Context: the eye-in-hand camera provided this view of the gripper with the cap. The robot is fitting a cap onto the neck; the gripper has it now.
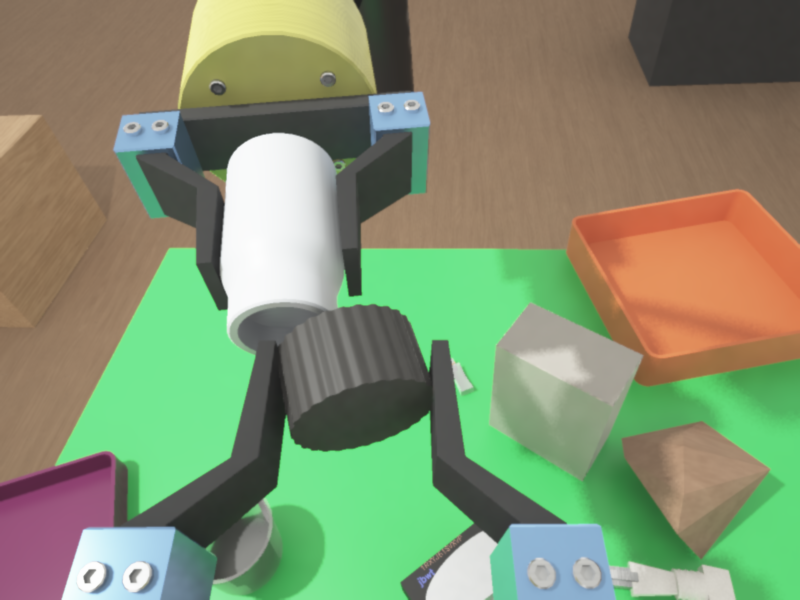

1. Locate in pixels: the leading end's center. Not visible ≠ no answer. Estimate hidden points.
(345, 346)
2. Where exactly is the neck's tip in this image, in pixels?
(284, 332)
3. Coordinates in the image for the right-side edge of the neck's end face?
(337, 329)
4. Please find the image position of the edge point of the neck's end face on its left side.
(229, 335)
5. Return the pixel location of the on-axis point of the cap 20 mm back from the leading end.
(365, 416)
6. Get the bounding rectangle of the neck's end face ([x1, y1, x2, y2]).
[229, 302, 337, 358]
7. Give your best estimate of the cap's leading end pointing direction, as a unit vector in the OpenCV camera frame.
[-0.29, -0.78, 0.55]
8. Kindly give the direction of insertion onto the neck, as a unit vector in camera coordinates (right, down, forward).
[-0.13, -0.81, 0.57]
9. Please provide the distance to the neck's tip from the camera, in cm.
14.0 cm
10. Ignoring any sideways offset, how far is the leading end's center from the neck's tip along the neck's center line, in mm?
3.2 mm
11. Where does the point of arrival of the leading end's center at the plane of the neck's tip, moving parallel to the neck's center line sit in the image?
(344, 335)
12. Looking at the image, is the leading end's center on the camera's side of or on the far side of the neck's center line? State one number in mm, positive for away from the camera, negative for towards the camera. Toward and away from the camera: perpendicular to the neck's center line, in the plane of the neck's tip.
3.0
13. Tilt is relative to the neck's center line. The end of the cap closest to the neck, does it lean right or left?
It leans left.
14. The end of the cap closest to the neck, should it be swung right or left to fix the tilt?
It should be swung right.
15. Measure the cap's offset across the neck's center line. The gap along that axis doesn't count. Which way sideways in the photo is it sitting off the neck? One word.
right
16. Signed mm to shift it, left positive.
15.2 mm
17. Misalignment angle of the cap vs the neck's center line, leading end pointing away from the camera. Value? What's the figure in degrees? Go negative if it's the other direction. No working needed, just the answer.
1
